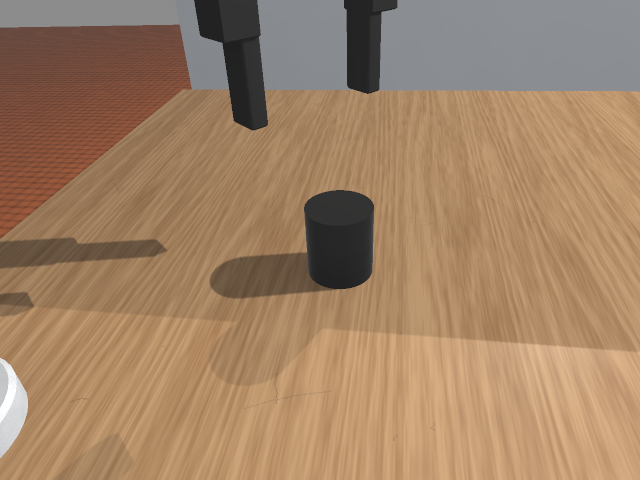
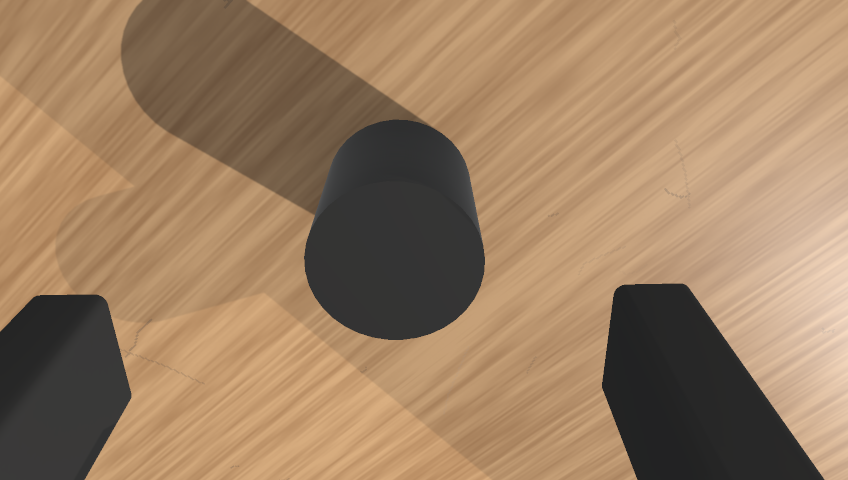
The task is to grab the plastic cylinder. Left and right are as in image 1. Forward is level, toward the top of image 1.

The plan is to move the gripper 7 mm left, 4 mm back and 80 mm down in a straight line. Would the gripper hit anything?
No
